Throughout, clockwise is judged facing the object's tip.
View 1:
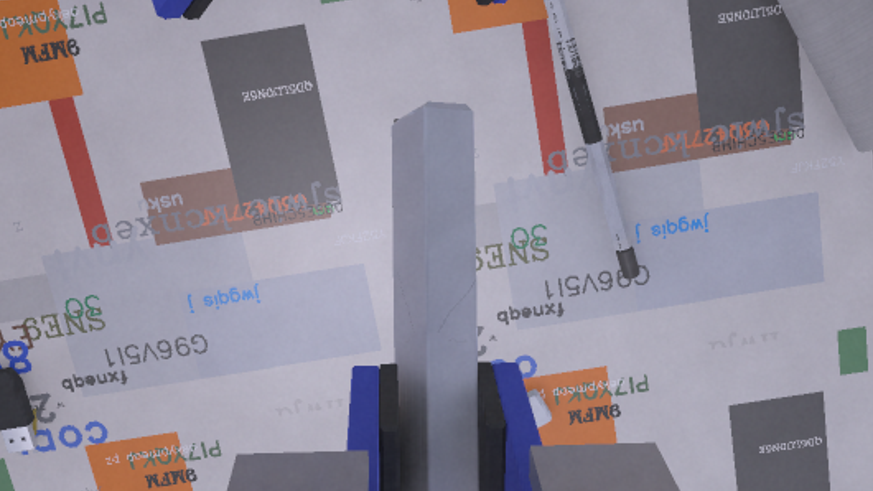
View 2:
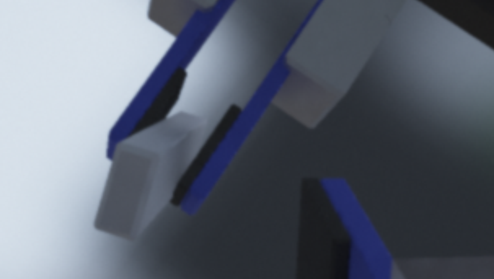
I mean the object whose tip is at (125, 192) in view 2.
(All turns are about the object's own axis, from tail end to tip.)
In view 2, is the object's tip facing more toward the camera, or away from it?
Toward
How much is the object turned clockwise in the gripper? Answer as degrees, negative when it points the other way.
-17
